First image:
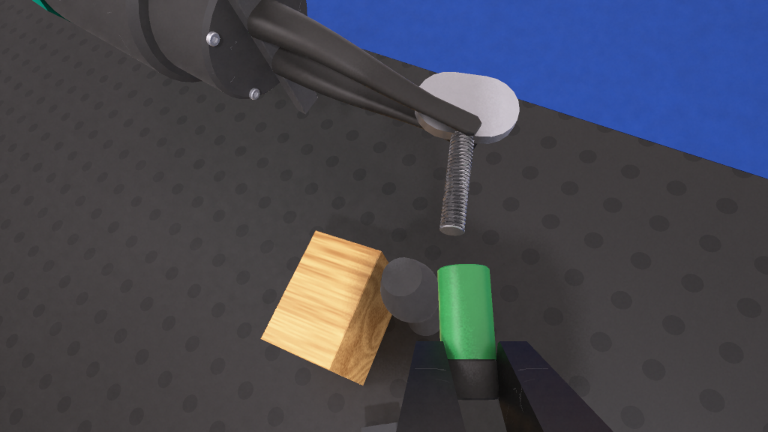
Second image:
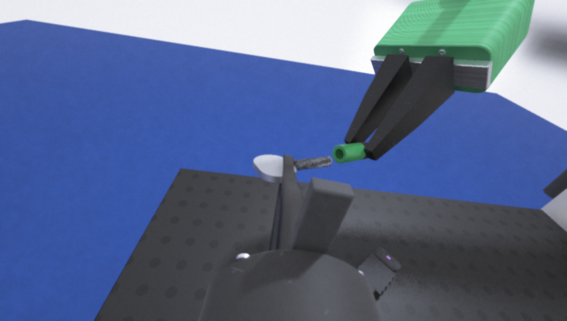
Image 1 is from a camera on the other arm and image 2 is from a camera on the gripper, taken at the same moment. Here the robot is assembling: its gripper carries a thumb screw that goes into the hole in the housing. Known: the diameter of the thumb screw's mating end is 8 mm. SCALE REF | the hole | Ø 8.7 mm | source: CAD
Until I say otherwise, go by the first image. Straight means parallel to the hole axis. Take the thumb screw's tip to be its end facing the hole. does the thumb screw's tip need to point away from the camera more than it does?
yes
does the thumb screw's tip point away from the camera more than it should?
no
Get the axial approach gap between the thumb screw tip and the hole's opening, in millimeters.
12.6 mm
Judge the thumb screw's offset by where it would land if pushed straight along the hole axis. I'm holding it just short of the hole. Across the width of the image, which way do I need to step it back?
To the right.
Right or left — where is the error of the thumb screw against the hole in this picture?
Left
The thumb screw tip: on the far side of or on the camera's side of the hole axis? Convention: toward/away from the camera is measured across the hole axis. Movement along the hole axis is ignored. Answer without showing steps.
far side
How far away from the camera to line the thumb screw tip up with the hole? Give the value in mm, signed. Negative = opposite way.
-3.2
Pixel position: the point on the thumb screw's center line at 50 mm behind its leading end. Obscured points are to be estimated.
(467, 97)
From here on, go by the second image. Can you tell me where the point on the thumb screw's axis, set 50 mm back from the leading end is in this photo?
(268, 168)
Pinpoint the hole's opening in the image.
(339, 154)
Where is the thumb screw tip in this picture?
(329, 161)
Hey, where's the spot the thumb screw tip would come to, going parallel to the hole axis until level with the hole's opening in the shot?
(340, 159)
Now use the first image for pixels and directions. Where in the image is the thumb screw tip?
(451, 231)
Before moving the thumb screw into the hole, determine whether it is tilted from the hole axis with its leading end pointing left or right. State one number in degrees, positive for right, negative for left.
-8.7
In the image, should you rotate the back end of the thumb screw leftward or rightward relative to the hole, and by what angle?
Leftward, 8.7°
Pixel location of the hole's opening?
(463, 269)
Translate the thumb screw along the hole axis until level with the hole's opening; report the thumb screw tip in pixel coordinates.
(454, 272)
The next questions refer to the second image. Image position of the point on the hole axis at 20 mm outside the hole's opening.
(321, 156)
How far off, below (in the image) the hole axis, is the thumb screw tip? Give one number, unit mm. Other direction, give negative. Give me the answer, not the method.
4.1
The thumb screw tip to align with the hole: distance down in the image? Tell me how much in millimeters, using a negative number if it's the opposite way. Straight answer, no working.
-4.1
